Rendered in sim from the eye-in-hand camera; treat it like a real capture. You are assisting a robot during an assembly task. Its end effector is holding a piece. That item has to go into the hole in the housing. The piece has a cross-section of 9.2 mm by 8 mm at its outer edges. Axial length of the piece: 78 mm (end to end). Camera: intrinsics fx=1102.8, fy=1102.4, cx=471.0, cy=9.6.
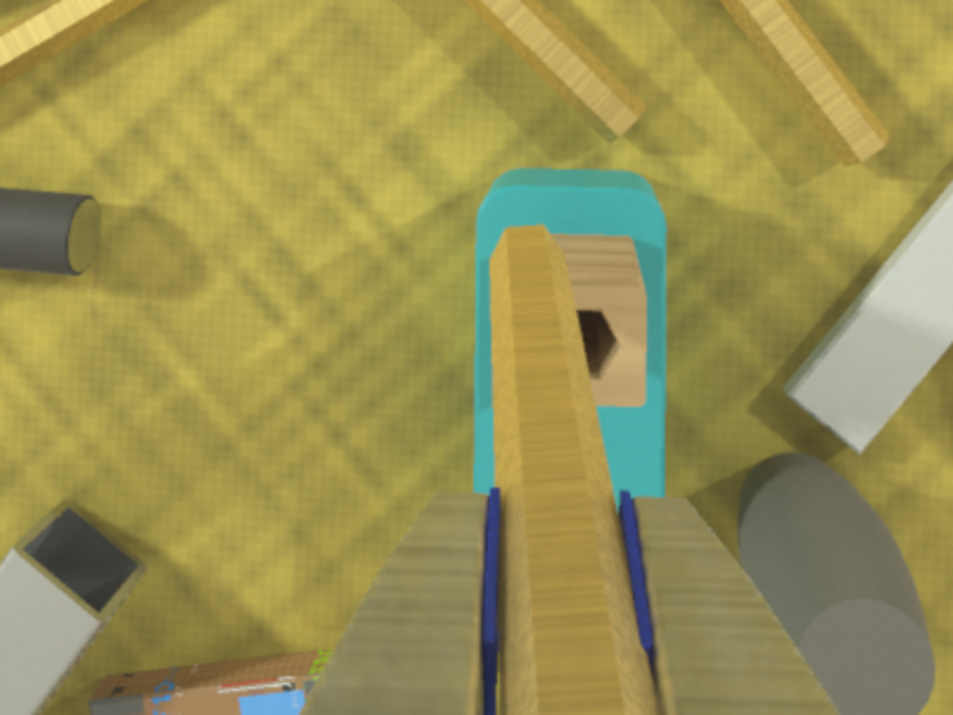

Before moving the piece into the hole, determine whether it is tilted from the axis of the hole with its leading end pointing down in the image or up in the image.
Up
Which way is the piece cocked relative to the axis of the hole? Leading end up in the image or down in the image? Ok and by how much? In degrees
10 degrees up
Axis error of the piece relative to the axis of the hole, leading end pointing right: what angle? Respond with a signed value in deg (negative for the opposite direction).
-5
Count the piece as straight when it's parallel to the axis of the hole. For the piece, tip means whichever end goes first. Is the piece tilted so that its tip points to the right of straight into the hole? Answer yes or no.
no
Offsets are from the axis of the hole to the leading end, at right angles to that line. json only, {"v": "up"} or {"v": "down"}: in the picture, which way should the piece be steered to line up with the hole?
{"v": "down"}
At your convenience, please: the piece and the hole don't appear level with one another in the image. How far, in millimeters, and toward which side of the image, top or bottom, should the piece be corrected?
Toward the bottom, 11.2 mm
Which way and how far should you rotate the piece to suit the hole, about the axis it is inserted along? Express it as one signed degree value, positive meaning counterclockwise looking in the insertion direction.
-5°
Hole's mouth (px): [580, 345]
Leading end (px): [527, 256]
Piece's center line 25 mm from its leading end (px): [537, 348]
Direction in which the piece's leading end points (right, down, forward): [0.01, -0.15, 0.99]
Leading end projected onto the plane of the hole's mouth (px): [527, 253]
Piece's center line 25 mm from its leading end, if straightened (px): [514, 307]
